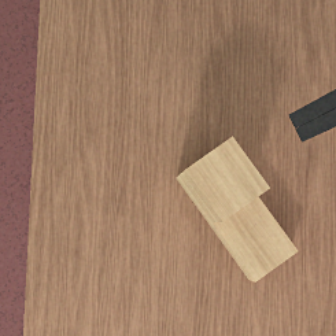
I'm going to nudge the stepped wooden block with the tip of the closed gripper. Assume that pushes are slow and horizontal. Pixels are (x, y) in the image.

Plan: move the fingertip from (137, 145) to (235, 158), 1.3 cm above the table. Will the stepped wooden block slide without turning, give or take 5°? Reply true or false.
false

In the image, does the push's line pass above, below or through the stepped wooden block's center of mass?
Above it

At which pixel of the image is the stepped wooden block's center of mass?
(229, 199)

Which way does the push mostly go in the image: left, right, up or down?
right
